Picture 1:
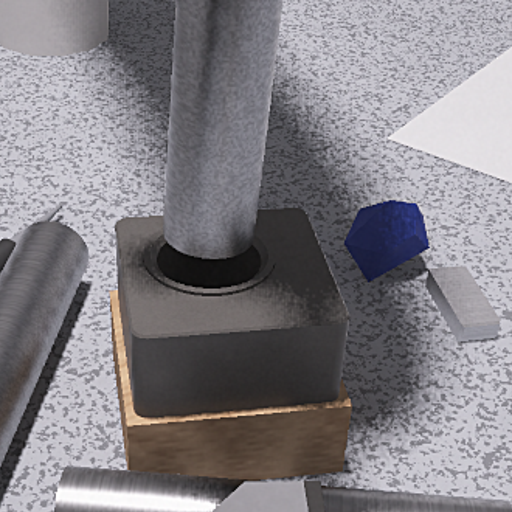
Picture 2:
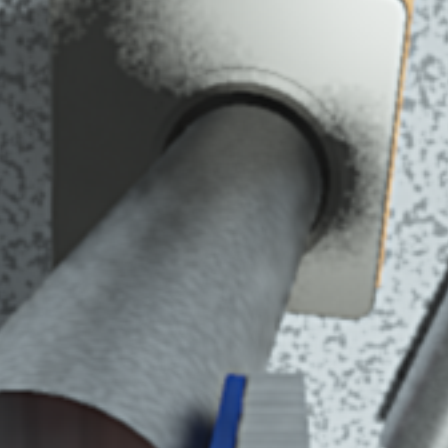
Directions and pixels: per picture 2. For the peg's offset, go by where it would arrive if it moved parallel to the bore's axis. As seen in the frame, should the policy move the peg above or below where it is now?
Below
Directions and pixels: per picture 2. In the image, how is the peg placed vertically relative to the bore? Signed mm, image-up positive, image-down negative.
+2 mm
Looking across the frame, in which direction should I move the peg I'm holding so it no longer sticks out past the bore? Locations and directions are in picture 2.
To the left.
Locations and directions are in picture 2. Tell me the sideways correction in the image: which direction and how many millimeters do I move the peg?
Left, 1 mm
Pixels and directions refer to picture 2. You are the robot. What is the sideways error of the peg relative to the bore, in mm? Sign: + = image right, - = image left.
+1 mm
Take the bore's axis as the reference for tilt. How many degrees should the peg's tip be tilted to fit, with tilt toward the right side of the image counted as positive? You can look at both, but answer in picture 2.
-3.4°
